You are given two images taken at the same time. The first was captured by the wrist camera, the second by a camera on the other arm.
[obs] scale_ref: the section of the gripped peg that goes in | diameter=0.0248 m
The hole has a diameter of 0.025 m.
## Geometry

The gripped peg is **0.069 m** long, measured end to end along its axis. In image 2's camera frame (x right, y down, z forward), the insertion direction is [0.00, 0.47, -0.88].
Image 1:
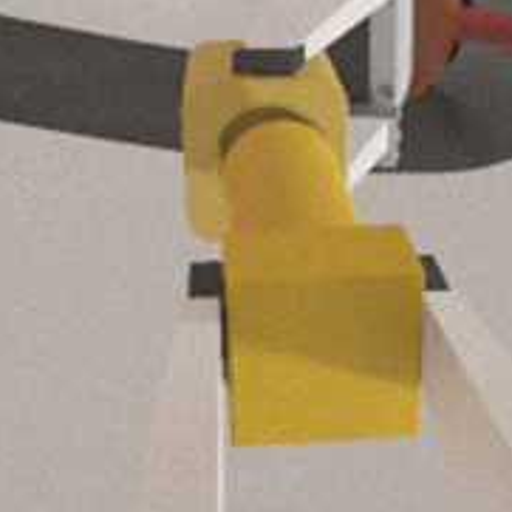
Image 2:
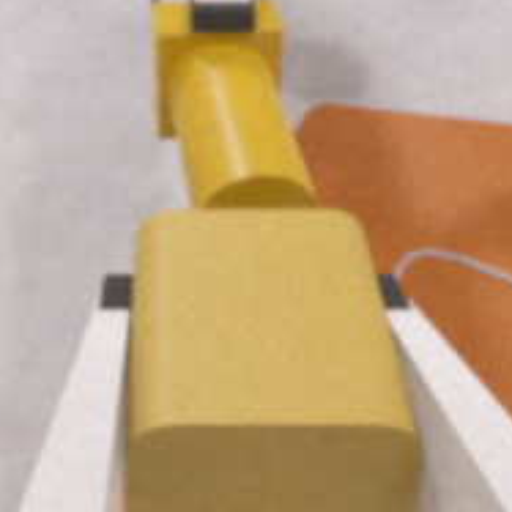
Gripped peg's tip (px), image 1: (280, 173)
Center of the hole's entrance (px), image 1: (268, 159)
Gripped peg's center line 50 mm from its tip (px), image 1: (309, 296)
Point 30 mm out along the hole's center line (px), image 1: (275, 205)
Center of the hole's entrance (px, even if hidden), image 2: (251, 293)
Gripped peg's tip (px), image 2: (258, 226)
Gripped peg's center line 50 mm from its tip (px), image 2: (221, 92)
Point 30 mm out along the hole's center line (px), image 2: (241, 196)
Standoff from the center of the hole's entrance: 17.5 mm
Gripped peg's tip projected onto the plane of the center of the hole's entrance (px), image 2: (265, 285)
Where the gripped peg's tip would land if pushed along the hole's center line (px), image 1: (275, 148)
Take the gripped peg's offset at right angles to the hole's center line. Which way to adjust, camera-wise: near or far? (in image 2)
Far.
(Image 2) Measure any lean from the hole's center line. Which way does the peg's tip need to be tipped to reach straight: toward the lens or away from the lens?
Toward the lens, by 3°.
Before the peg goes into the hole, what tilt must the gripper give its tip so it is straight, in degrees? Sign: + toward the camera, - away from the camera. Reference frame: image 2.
+3°
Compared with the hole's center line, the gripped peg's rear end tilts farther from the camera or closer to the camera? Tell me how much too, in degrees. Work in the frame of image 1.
Farther, 6 degrees
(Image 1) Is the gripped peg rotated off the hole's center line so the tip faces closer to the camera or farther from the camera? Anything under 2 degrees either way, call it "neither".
Closer
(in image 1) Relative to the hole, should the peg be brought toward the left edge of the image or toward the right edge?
It should be brought toward the left edge.
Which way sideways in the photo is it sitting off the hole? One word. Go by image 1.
right
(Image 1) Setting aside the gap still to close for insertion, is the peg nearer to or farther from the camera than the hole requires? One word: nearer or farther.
nearer
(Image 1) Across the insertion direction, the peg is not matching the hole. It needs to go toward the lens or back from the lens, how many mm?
Back from the lens, 2.2 mm.
